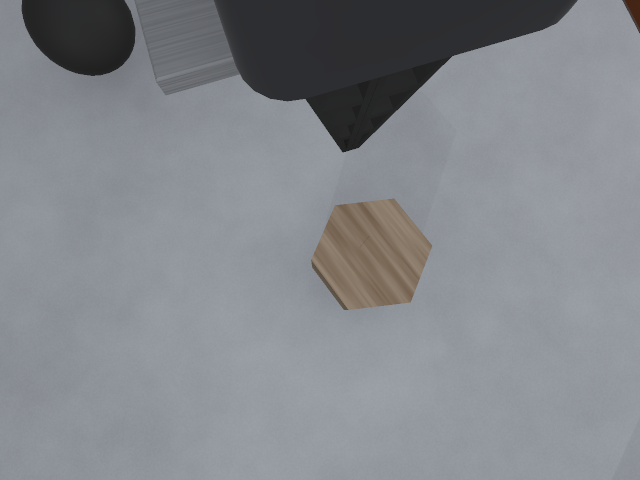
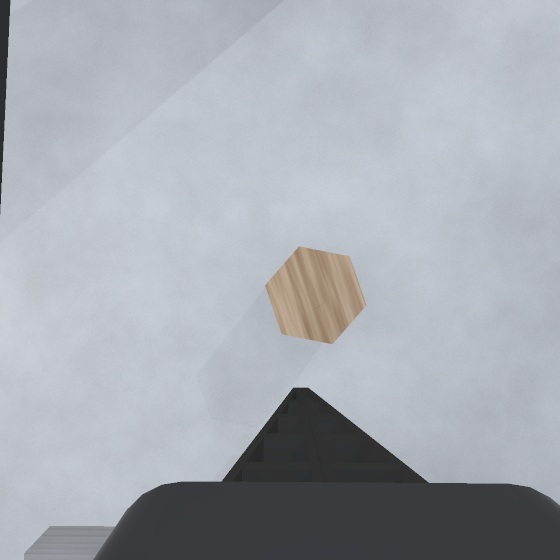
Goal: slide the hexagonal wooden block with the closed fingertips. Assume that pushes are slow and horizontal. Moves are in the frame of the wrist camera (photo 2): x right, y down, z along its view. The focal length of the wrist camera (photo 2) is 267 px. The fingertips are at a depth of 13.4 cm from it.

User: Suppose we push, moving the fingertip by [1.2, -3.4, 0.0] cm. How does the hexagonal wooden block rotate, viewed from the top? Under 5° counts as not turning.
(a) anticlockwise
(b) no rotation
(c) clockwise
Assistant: a

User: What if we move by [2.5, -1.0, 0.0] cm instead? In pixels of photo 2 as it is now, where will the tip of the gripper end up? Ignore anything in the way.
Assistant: [349, 371]
